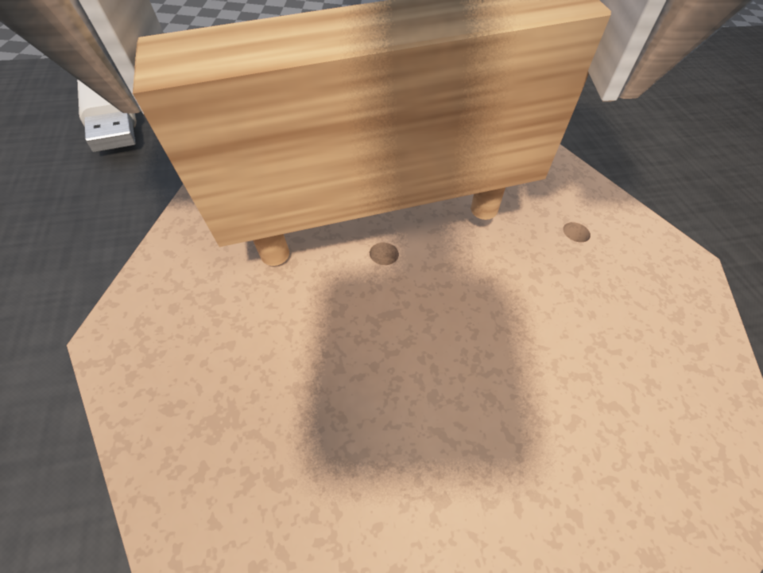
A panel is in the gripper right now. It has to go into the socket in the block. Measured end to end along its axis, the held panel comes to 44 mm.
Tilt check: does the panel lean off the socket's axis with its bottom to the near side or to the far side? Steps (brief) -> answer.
If it were straight, the panel would be seen about 43° from end-on
It's seen about 39° from end-on
Its tail end leans 43 - 39 = 4° to the near side, so its bottom points to the far side
Final answer: Far side
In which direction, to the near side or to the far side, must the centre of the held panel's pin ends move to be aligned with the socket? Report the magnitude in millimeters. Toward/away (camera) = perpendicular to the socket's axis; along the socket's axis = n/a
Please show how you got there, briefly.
Bottom at (382, 232), socket at (484, 242)
Gap along the axis ≈ 3.1 mm
Pushed straight in, it lands at (381, 242)
Its miss has a component of 23.0 px to the near side
Scale that way ≈ 3.22 px/mm
Offset = 23.0 / 3.22 = 7.1 mm
Final answer: Far side, 7.1 mm
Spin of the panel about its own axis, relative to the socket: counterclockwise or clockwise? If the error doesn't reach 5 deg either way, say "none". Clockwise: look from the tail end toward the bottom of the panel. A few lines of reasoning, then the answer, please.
Across its bottom, its midline runs from (261, 258) to (495, 208)
Matched to the socket, that would run from (261, 253) to (498, 213)
So it's rolled about 3° counterclockwise
Final answer: none
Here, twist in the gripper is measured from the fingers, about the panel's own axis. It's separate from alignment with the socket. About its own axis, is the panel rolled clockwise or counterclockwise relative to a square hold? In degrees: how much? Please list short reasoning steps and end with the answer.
Across its bottom, its midline runs from (261, 258) to (495, 208)
Square in the fingers, that would run from (262, 236) to (503, 229)
So it's rolled about 13° counterclockwise
Final answer: Counterclockwise, 13 deg
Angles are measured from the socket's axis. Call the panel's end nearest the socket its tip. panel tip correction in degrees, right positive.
-4
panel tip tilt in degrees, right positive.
4
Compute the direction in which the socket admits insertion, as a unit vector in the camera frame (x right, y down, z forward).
[-0.06, 0.59, 0.81]
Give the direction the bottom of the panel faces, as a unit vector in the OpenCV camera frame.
[0.02, 0.53, 0.85]
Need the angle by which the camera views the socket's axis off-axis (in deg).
45 deg
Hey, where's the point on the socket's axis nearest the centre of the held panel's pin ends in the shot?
(487, 233)
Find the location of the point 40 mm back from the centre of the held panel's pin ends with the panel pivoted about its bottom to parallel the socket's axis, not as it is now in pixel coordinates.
(401, 42)
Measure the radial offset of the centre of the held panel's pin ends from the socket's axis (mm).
23.8 mm
